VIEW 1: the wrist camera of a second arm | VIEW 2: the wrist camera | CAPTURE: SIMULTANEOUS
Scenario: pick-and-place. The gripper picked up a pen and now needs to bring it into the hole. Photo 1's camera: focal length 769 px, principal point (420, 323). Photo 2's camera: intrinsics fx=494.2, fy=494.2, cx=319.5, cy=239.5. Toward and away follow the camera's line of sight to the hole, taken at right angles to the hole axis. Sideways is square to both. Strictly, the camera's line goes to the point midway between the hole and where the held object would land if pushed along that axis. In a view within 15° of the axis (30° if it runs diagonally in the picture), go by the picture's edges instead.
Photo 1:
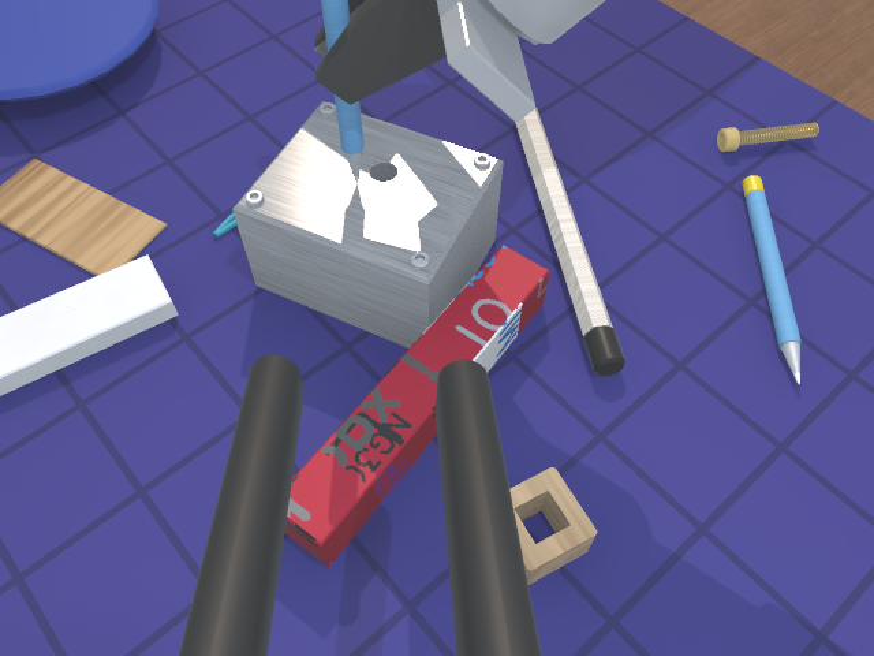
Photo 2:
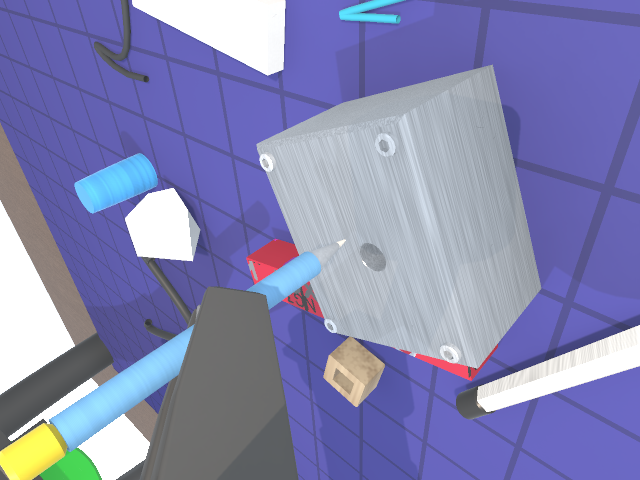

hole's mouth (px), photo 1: (383, 171)
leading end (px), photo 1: (357, 182)
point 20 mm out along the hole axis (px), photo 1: (380, 124)
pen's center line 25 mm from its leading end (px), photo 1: (349, 118)
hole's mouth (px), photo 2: (372, 257)
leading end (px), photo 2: (344, 240)
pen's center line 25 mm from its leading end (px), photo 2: (283, 282)
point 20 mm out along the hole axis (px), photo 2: (323, 296)
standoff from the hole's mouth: 0.2 mm
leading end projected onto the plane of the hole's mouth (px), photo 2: (345, 239)
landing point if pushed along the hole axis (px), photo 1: (357, 183)
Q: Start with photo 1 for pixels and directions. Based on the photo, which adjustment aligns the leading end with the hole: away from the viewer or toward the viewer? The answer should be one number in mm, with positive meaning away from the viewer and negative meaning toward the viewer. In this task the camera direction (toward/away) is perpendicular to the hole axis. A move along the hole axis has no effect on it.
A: 4.2
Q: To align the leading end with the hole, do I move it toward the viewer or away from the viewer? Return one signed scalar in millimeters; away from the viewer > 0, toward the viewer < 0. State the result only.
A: 4.2
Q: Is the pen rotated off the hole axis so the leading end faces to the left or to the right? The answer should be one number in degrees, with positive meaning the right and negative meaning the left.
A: 1
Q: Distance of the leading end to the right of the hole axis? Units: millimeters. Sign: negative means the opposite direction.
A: -8.8
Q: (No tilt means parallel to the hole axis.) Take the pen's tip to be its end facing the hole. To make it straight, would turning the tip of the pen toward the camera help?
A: No
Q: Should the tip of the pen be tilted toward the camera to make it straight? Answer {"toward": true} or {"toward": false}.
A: {"toward": false}
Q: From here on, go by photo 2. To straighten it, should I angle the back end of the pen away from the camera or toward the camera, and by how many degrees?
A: Away from the camera, 4 degrees
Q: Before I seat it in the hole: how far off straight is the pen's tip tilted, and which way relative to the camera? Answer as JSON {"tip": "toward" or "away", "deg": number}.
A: {"tip": "away", "deg": 4}
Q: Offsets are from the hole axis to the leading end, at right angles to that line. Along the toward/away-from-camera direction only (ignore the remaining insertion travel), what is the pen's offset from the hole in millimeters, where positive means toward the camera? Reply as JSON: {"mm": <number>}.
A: {"mm": -4.8}
